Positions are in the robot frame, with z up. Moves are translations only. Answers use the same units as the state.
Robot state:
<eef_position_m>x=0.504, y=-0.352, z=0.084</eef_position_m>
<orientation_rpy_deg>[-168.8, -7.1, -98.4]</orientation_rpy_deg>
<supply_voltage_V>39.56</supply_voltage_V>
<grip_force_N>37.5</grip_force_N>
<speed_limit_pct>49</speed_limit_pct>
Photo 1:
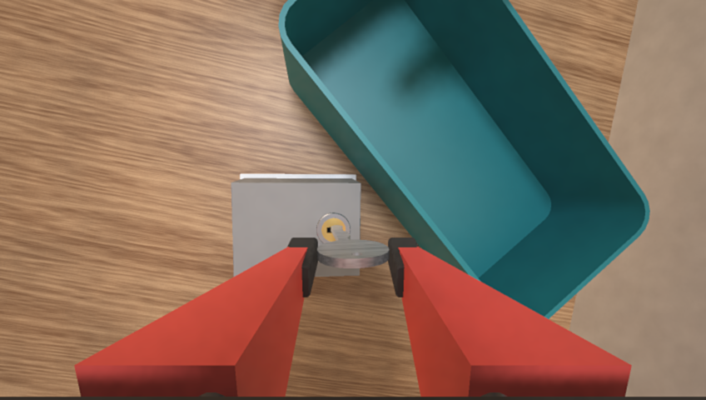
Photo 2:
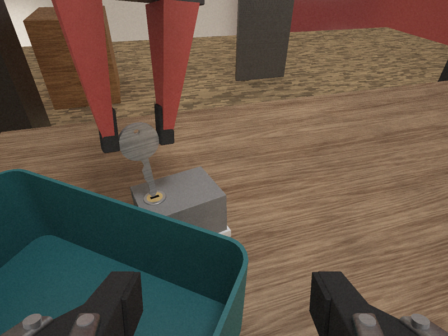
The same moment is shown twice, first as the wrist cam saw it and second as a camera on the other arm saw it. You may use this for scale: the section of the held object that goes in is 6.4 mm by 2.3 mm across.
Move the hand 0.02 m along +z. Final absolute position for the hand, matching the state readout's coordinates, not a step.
x=0.504, y=-0.352, z=0.104

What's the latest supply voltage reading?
39.56 V
